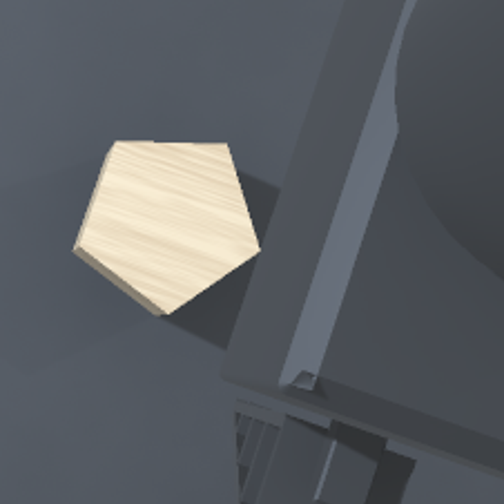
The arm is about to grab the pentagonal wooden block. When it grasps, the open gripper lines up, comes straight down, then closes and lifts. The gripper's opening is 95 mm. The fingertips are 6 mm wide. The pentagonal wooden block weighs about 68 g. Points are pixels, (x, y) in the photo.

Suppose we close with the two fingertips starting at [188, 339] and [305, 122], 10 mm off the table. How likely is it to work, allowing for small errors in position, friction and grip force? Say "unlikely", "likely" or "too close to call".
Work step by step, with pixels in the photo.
Way in: clear.
The fingers overlap it by 31 mm from their tips.
They only catch its edge, so the first finger pushes it aside.
Answer: unlikely
